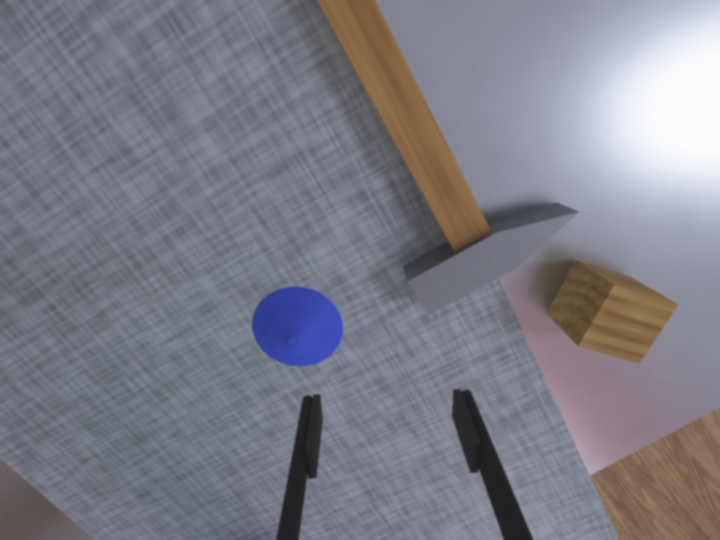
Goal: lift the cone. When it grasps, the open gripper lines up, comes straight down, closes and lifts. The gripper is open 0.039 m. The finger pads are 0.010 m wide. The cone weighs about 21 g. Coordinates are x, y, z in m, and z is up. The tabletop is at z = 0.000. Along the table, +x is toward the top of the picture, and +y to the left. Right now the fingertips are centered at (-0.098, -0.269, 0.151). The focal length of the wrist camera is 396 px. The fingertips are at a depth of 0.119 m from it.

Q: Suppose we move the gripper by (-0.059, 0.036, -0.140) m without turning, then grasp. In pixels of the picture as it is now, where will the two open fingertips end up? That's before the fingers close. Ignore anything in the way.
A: (288, 337) and (345, 335)

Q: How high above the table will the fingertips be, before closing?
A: 0.011 m

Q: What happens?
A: A finger hits the cone on the way in.
